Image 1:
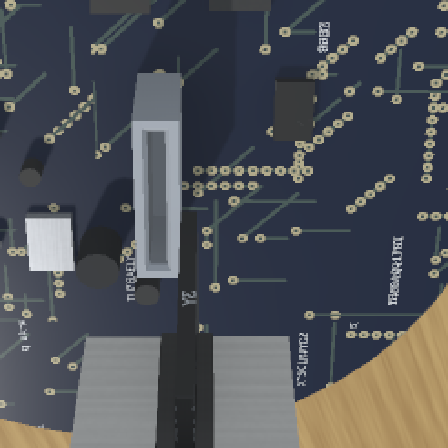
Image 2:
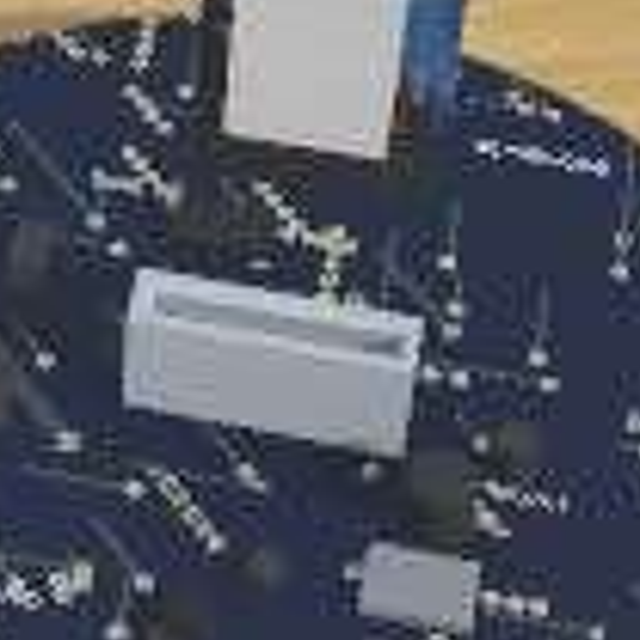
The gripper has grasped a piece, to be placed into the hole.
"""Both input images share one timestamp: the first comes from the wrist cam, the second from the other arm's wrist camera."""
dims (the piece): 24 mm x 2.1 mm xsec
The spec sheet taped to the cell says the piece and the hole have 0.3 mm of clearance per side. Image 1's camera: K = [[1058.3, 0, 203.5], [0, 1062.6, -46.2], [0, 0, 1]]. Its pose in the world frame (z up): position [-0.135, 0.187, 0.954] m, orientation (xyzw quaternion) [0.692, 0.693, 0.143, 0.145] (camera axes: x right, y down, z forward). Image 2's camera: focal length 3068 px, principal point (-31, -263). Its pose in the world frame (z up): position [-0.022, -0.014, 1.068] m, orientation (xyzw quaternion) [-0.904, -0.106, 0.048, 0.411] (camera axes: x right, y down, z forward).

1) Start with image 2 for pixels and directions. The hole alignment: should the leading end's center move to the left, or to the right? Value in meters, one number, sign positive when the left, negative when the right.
0.0022
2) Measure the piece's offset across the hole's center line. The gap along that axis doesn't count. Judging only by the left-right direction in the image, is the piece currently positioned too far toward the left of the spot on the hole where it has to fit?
No
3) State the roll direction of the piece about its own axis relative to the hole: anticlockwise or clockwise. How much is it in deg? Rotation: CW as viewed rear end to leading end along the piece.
anticlockwise, 1 deg
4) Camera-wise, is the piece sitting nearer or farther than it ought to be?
farther
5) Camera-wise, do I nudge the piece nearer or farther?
nearer
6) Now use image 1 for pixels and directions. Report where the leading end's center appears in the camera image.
(190, 281)
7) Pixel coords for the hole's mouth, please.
(157, 202)
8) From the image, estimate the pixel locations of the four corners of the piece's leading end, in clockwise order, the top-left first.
(181, 210), (196, 210), (198, 348), (184, 348)
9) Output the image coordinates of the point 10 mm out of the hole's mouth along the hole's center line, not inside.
(154, 245)
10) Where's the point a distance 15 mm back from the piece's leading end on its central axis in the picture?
(188, 363)
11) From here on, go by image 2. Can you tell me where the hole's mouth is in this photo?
(275, 319)
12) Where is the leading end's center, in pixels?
(312, 183)
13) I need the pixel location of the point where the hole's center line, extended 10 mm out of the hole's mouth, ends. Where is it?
(281, 255)
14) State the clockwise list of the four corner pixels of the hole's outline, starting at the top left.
(156, 286), (399, 331), (396, 352), (151, 307)
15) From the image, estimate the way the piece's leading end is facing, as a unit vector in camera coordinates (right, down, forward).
[0.00, 0.75, 0.66]
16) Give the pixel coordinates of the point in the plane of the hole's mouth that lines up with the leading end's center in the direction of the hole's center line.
(301, 282)
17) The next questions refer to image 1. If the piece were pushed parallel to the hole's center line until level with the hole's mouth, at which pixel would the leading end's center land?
(191, 212)
